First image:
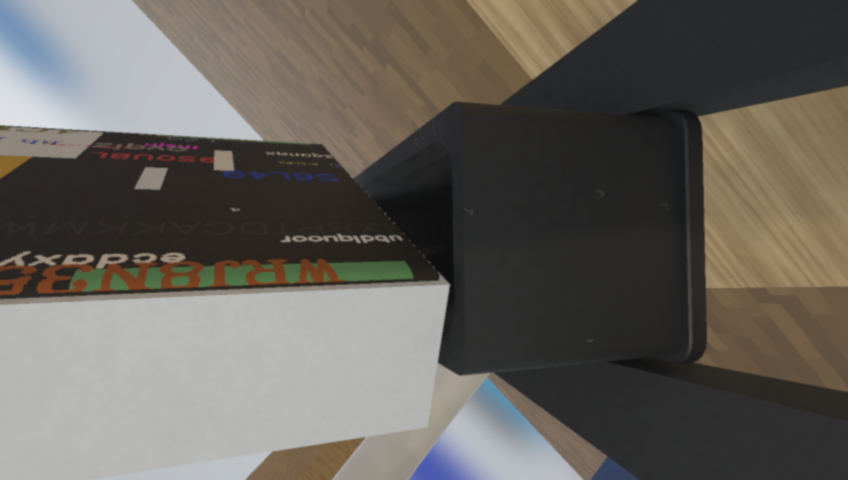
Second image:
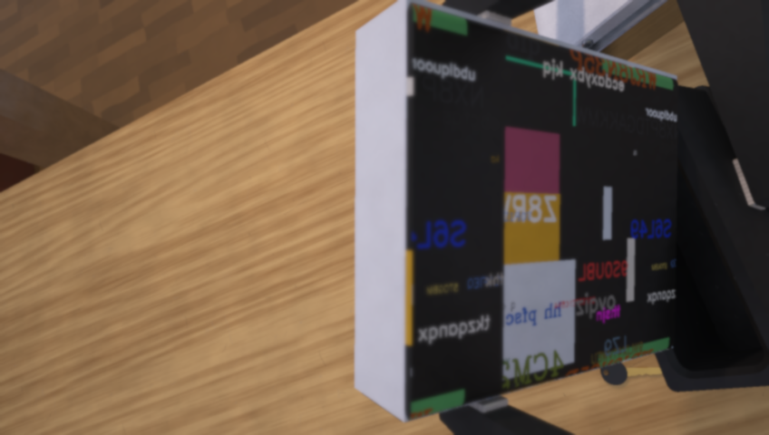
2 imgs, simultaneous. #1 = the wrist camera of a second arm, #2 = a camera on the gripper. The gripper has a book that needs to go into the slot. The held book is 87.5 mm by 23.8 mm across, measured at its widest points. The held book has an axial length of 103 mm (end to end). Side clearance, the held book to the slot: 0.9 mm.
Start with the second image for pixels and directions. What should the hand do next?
Swing the book's back end 3° down in the image, pivoting on its leading end. Turn it 22° counterclockwise, as seen from its back end. Move the book 8.1 mm down in the image and 2.6 mm toward the camera. Then slide it straight in.
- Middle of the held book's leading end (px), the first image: x=358, y=240
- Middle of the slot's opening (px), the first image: x=376, y=244
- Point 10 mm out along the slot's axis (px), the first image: x=332, y=244
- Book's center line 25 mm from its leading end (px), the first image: x=227, y=241
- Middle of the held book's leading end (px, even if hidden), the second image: x=640, y=214
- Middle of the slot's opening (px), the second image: x=661, y=235
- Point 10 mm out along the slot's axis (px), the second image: x=645, y=238
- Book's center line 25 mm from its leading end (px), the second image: x=594, y=213
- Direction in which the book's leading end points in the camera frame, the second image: [0.86, -0.01, 0.52]
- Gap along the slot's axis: 5.8 mm
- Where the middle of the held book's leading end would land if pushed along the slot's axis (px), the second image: x=650, y=213
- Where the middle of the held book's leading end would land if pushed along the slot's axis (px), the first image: x=385, y=240
